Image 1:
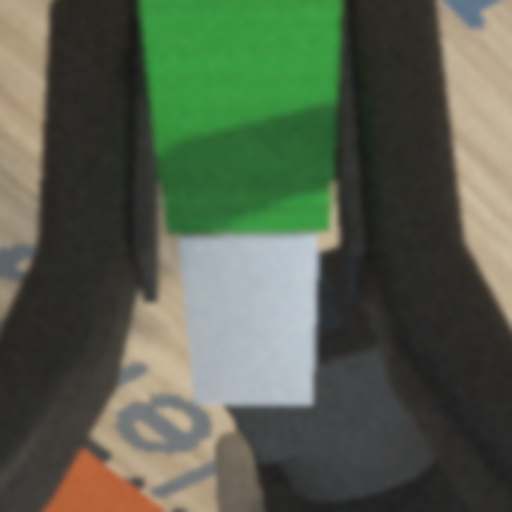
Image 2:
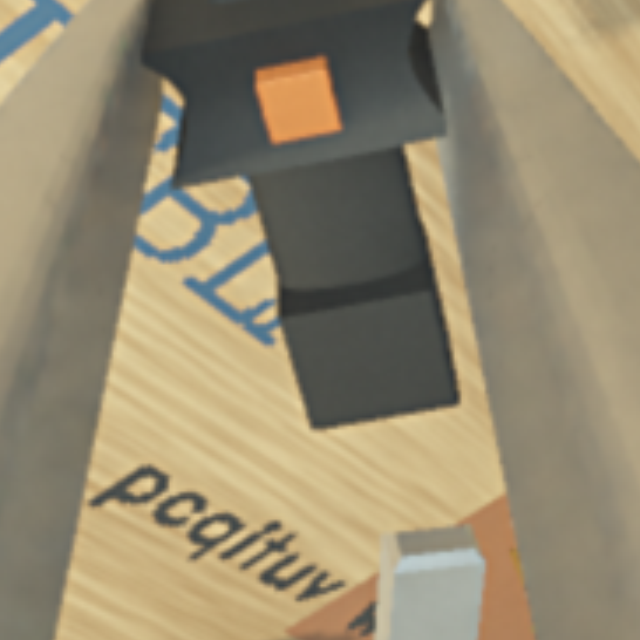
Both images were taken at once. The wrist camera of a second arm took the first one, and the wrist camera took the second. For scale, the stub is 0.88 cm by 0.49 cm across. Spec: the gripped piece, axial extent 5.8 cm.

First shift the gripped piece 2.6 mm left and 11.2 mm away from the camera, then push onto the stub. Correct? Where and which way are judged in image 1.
Not yet. That move goes the wrong way. Swing the gripped piece's rear end 15° left, pivoting on its leading end. Roll it 10° counterclockwise, as seen from its rear end. Move the gripped piece 2.6 mm left and 11.2 mm towards the camera. Then guide it straight on.
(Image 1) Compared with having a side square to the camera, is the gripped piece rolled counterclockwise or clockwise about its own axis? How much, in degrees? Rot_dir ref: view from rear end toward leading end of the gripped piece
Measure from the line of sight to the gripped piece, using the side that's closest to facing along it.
12° counterclockwise
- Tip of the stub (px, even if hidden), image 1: [252, 380]
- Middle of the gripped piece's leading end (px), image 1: [284, 316]
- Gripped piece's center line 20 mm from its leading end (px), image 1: [337, 418]
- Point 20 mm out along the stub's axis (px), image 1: [255, 488]
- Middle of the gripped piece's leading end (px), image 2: [382, 382]
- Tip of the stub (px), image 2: [433, 540]
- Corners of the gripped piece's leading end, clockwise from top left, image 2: [308, 358], [449, 332], [462, 408], [310, 435]
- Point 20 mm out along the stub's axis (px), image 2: [448, 367]
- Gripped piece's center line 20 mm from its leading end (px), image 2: [340, 218]
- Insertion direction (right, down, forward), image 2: [-0.03, 0.93, 0.38]
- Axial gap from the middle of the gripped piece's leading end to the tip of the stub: 9.9 mm
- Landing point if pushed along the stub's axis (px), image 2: [377, 461]
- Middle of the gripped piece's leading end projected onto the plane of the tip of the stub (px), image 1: [284, 255]
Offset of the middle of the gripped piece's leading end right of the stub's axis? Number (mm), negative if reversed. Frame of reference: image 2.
-6.1
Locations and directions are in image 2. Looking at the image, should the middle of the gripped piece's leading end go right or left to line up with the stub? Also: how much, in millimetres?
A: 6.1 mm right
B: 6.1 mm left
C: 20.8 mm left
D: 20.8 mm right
A
